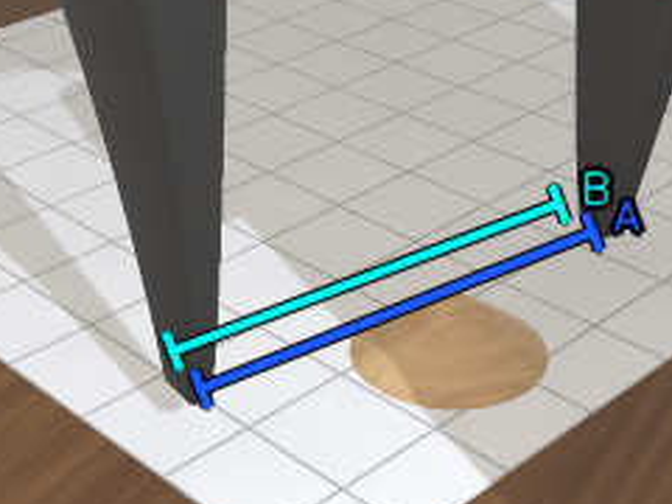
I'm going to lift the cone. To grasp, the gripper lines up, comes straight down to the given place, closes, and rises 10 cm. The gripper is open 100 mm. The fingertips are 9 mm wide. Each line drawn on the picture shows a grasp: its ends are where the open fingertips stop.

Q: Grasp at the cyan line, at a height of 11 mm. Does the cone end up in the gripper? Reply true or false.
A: false
